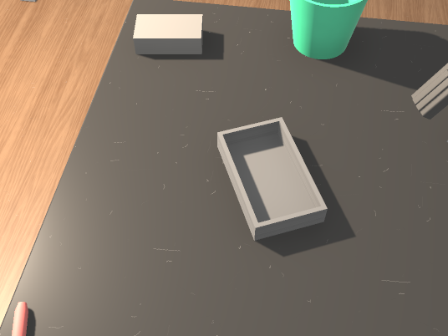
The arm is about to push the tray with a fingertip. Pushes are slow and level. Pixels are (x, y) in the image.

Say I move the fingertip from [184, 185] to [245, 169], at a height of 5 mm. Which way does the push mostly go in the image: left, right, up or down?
right

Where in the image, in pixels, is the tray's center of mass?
[268, 177]

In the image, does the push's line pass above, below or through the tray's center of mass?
Above it

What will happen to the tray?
It slides, and turns clockwise by about 20° (seen from above).
